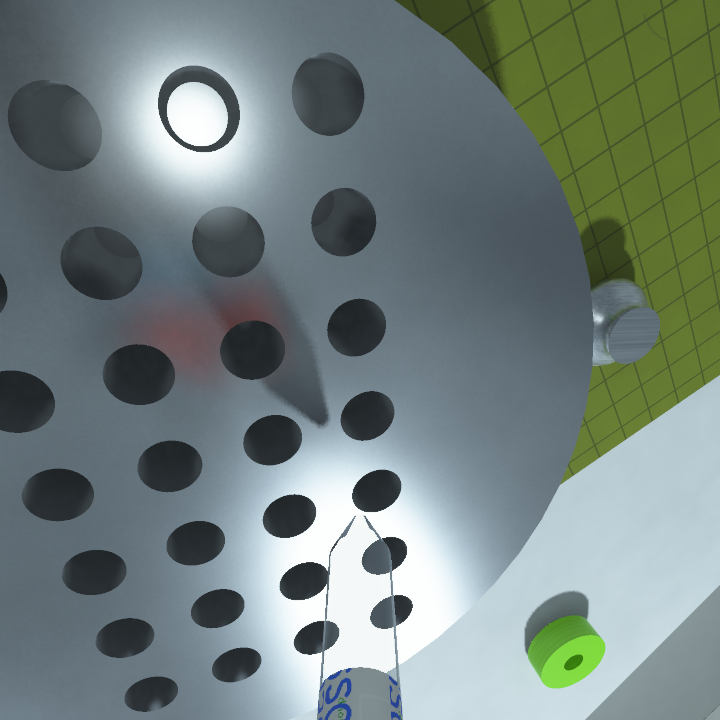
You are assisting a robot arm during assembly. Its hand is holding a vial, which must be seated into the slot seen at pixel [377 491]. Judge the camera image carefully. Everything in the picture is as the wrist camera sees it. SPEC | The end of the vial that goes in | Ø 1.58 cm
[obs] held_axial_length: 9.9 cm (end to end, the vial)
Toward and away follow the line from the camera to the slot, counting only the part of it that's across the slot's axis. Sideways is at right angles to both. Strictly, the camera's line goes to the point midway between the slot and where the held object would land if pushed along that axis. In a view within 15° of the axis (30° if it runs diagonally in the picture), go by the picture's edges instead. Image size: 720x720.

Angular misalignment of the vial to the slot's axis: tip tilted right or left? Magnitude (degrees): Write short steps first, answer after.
Tip at [359, 519]
30 mm back along its center line: [359, 610]
If it were straight, that would be at [397, 606]
The difference has a component of 35.2 px left
At about 4.45 px/mm, that's 35.2 / 4.45 = 7.9 mm
Its rear end leans asin(7.9 / 30) = 15° that way, so its tip points right
So: Right, 15°
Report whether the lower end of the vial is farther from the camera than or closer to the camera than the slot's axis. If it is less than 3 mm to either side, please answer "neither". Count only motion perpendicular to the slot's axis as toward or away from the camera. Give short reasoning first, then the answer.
Tip at [359, 519], slot at [377, 491]
Gap along the axis ≈ 17.4 mm
Pushed straight in, it lands at [344, 482]
Its miss has a component of 23.0 px closer to the camera
Scale that way ≈ 2.47 px/mm
Offset = 23.0 / 2.47 = 9.3 mm
So: Closer
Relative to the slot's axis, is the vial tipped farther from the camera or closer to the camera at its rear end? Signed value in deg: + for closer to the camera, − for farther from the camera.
6
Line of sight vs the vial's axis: 41°
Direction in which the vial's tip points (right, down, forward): [0.00, -0.40, 0.91]
